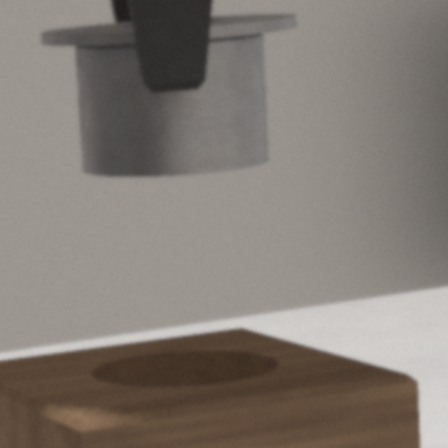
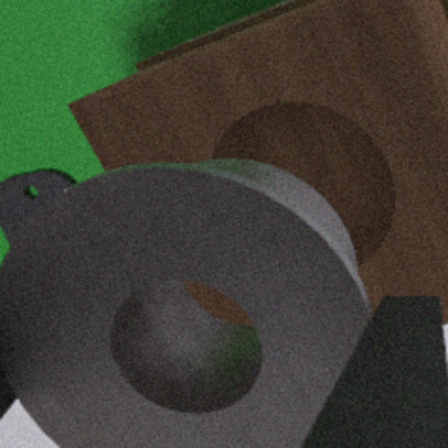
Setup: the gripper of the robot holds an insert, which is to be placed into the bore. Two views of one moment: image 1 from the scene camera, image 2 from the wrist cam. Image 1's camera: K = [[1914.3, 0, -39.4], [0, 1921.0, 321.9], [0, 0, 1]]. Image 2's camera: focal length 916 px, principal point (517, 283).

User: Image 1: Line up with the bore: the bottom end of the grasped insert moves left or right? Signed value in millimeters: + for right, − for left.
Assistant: -0.3
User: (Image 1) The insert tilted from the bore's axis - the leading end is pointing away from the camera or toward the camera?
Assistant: Away
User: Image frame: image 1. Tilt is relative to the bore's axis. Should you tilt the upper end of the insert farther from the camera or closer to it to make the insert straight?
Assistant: farther
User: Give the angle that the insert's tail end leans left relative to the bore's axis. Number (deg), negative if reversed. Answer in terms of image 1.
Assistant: 0
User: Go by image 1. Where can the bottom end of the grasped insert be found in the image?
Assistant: (175, 164)
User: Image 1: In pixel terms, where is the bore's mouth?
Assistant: (184, 367)
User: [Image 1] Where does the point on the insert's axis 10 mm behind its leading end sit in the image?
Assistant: (172, 108)
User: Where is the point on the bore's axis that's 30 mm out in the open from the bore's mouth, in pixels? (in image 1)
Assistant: (175, 202)
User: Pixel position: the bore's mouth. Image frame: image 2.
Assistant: (301, 194)
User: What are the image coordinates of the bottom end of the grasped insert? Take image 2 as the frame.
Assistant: (242, 269)
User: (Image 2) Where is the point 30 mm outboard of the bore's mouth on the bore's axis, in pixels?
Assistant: (255, 255)
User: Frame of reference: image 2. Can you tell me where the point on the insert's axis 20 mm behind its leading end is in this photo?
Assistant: (199, 331)
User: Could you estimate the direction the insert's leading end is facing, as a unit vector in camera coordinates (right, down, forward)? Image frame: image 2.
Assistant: [-0.01, -0.39, 0.92]
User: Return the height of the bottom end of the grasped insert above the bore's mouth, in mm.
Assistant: 36.6 mm
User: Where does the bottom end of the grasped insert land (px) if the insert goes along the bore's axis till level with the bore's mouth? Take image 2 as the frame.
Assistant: (301, 192)
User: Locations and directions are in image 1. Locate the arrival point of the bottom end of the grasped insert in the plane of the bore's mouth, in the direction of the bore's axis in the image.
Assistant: (186, 367)
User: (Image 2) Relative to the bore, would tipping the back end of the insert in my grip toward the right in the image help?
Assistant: No
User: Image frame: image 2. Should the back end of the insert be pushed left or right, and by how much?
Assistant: Left, 2°
